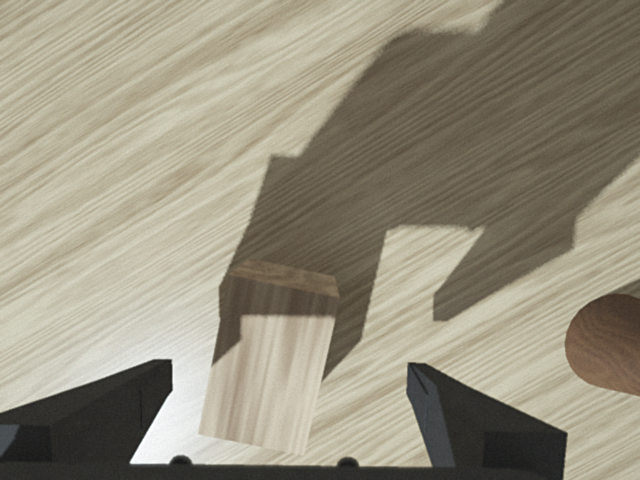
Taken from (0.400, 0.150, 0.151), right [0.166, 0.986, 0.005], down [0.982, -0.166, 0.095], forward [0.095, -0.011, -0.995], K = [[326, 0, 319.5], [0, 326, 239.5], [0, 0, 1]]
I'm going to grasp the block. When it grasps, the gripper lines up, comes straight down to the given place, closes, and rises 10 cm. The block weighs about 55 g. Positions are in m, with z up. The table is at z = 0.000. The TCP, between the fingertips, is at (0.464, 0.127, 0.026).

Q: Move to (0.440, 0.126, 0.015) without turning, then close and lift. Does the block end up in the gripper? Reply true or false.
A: true

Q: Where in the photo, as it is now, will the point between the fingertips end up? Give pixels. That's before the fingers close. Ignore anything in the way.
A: (278, 309)
